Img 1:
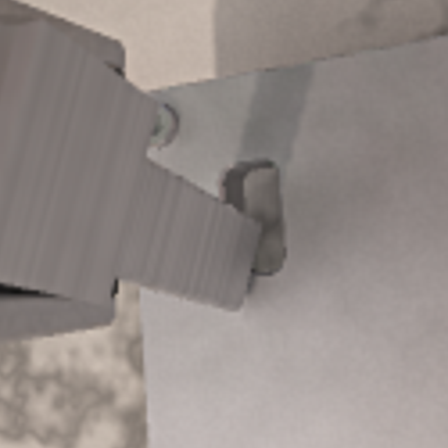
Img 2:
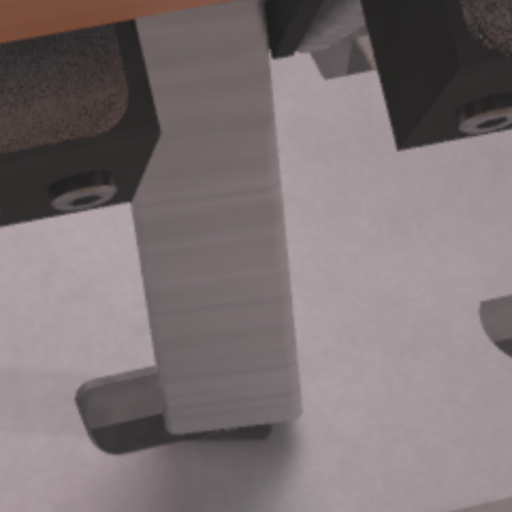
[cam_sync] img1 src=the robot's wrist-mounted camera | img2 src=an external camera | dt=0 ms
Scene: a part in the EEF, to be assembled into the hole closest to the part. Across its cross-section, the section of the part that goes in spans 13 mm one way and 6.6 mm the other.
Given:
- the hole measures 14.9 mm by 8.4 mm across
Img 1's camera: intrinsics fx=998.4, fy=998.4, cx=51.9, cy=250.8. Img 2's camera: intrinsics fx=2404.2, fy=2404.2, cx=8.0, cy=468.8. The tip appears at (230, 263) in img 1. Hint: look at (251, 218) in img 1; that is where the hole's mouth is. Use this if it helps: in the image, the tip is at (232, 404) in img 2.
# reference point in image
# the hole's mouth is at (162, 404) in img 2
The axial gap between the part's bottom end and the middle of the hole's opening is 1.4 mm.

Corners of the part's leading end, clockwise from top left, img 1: (219, 213), (264, 222), (241, 314), (196, 303)
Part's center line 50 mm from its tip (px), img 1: (64, 194)
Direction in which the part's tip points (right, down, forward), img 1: [0.47, 0.14, 0.87]
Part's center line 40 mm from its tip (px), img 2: (190, 74)
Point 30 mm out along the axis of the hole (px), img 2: (188, 188)
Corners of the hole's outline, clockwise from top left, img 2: (74, 387), (220, 355), (249, 421), (102, 455)
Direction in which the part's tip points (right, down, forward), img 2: [0.15, 0.67, 0.73]
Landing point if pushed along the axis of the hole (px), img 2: (230, 414)
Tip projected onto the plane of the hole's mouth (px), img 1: (234, 262)

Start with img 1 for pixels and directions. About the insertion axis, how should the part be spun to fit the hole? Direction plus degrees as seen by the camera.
CCW 15°

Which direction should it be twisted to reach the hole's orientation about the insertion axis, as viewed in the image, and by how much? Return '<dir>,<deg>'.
counterclockwise,15

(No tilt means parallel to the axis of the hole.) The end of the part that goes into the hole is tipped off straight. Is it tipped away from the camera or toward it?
away

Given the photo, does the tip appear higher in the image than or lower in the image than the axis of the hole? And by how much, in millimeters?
Lower, 6.2 mm

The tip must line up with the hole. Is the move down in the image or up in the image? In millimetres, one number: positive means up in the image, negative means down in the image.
6.2

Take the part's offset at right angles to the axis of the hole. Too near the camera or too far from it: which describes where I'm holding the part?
Too far from it.

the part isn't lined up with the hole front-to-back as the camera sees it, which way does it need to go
forward, toward the camera

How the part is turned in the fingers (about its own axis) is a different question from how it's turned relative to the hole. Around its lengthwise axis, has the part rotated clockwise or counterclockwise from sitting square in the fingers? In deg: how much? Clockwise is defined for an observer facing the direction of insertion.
Clockwise, 11 deg

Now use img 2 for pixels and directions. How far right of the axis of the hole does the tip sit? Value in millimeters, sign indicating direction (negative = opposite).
6.6

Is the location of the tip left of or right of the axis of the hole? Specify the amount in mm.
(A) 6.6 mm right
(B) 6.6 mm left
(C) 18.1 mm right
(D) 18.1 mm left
A
